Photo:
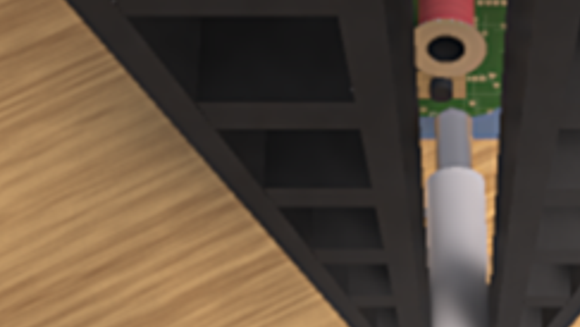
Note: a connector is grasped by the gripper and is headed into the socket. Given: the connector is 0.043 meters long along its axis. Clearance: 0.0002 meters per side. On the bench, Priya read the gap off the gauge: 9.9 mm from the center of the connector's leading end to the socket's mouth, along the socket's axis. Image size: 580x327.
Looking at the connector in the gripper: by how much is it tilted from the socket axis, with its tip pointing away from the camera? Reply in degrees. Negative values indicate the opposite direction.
-1
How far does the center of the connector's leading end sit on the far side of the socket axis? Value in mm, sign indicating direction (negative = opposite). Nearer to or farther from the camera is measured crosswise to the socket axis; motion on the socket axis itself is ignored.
2.0
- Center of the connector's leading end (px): (452, 116)
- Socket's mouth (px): (446, 49)
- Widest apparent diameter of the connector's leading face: 26 px
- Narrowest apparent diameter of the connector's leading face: 16 px
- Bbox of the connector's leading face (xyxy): [440, 108, 465, 124]
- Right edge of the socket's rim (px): (466, 49)
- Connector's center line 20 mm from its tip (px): (457, 240)
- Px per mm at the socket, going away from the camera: 4.8
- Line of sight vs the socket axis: 50°
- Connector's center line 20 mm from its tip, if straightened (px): (452, 239)
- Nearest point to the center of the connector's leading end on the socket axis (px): (445, 108)
